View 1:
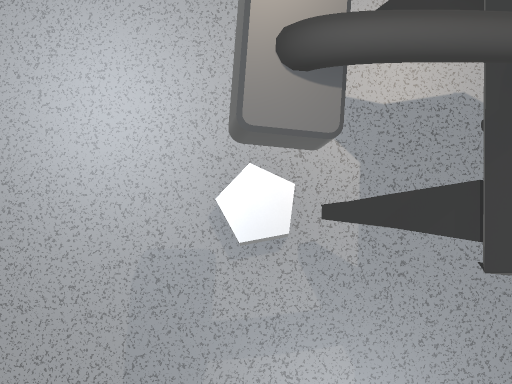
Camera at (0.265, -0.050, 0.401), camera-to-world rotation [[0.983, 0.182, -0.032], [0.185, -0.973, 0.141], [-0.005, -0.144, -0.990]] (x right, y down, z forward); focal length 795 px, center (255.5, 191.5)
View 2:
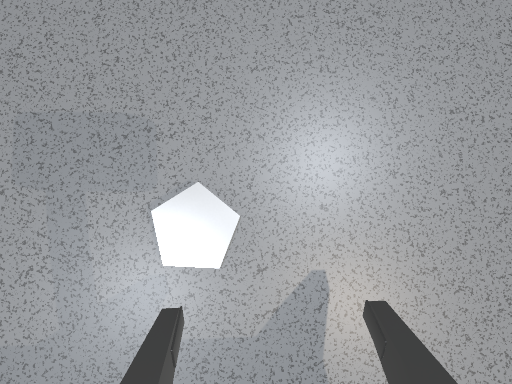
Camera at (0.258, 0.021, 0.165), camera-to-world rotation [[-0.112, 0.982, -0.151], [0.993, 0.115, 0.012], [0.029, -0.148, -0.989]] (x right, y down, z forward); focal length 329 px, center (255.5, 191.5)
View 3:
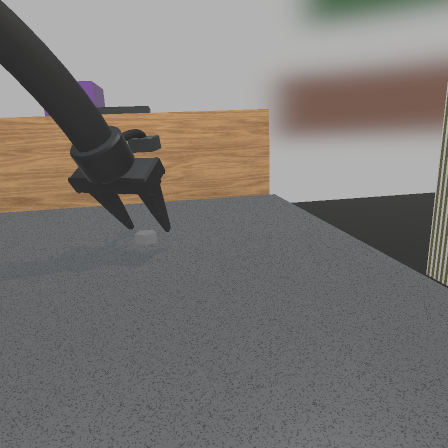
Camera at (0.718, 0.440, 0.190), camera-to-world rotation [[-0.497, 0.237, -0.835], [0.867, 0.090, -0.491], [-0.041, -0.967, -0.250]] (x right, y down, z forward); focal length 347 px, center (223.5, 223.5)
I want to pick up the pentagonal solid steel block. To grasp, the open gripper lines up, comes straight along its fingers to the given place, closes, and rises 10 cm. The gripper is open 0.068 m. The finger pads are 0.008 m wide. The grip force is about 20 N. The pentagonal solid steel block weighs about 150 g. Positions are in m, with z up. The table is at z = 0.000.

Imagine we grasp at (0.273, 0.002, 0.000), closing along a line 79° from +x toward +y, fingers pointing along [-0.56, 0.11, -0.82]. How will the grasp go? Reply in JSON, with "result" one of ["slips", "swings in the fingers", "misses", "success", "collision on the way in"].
{"result": "collision on the way in"}
